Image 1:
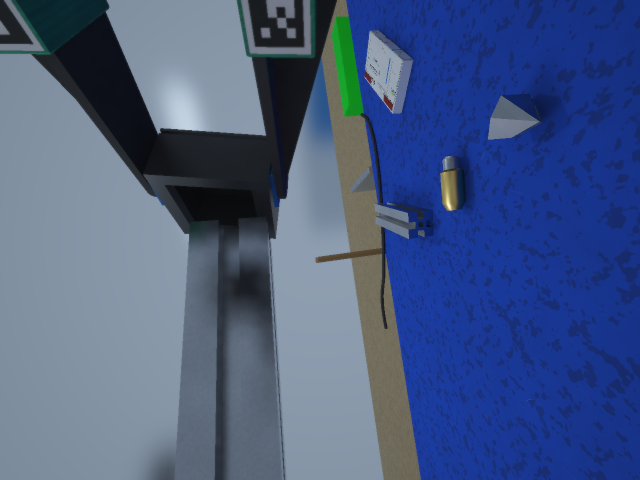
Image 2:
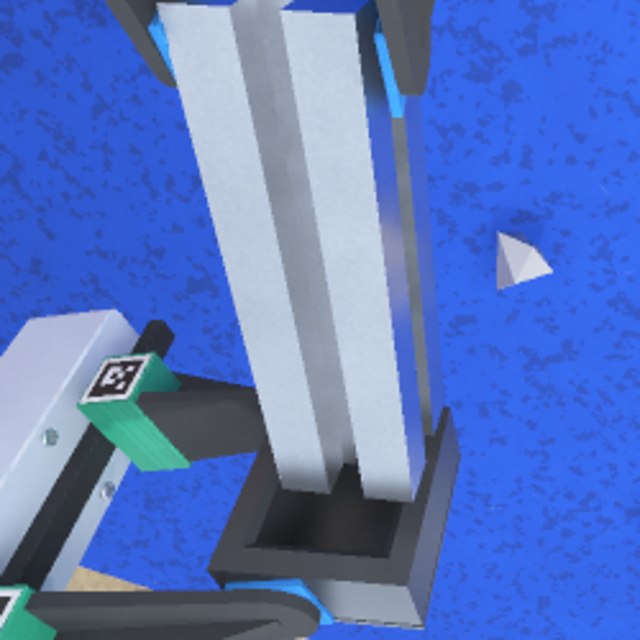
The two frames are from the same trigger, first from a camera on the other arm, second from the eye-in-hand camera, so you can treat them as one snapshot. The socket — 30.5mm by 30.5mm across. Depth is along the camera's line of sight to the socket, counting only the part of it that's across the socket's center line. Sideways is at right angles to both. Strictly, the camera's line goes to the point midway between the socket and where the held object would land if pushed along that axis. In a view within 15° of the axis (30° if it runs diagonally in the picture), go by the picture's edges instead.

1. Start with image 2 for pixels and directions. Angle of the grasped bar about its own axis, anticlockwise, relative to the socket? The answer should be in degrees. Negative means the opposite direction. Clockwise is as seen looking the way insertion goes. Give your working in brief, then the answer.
Across its tip, its midline runs from [307, 436] to [430, 448]
Matched to the socket, that would run from [307, 436] to [430, 448]
So it's rolled about 0°
=> 0
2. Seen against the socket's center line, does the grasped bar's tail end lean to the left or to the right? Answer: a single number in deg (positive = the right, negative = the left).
7
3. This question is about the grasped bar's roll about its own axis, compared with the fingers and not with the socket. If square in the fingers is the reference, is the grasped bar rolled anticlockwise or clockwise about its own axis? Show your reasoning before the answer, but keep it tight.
Across its tip, its midline runs from [307, 436] to [430, 448]
Square in the fingers, that would run from [306, 440] to [431, 444]
So it's rolled about 5° clockwise
=> clockwise
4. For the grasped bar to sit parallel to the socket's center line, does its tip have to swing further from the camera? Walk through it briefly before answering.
Tip at [368, 442]
50 mm back along its center line: [342, 276]
If it were straight, that would be at [318, 302]
The difference has a component of 17.4 px further from the camera
At about 3.45 px/mm, that's 17.4 / 3.45 = 5.0 mm
Its tail end leans asin(5.0 / 50) = 6° that way, so its tip points nearer to the camera
=> yes
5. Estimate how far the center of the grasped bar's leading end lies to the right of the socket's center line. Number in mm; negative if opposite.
9.6
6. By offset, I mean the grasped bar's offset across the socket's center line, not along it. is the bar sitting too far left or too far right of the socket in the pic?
too far right
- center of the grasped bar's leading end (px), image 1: [235, 235]
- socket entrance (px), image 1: [220, 211]
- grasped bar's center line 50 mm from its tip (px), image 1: [236, 353]
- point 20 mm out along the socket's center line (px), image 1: [211, 253]
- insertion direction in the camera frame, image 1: [0.03, -0.89, 0.46]
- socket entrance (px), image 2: [338, 481]
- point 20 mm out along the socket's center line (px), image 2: [317, 435]
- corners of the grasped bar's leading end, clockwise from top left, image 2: [330, 390], [444, 401], [413, 502], [282, 488]
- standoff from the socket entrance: 7.4 mm
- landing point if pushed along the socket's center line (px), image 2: [374, 459]
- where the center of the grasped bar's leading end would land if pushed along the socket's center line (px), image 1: [237, 221]
